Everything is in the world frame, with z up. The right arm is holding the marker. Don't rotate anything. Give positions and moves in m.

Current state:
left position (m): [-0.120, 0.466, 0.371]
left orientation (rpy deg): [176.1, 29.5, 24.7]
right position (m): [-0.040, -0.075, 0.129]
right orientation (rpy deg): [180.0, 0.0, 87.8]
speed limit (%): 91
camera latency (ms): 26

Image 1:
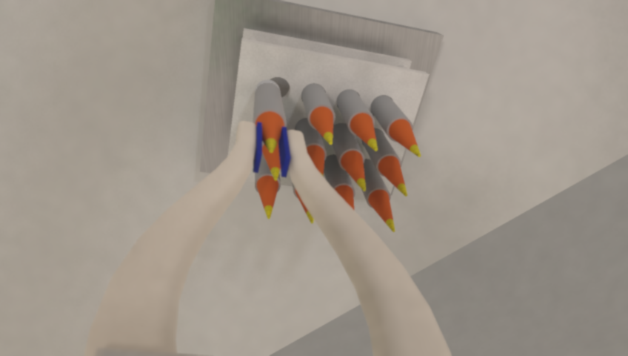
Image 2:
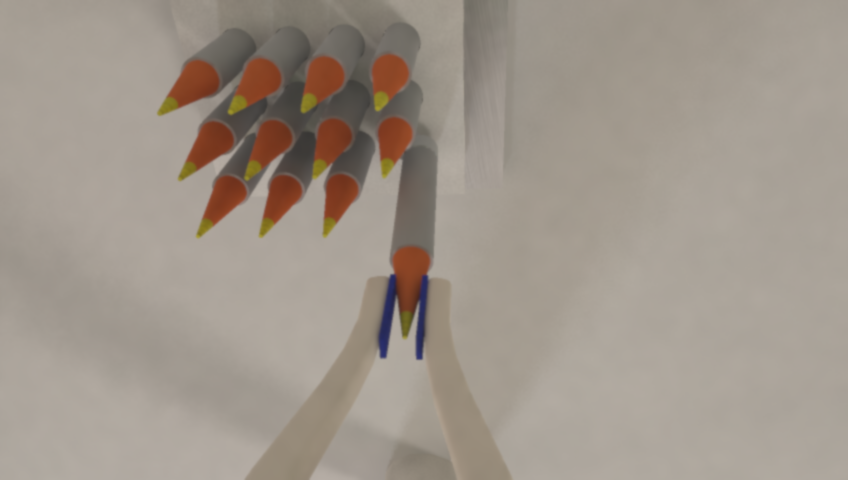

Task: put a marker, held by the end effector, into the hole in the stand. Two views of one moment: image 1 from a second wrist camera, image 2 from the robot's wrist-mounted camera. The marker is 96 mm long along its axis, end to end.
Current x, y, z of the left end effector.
[-0.120, 0.466, 0.371]
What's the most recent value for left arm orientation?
[176.1, 29.5, 24.7]
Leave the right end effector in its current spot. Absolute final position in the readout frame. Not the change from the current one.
[-0.040, -0.075, 0.129]
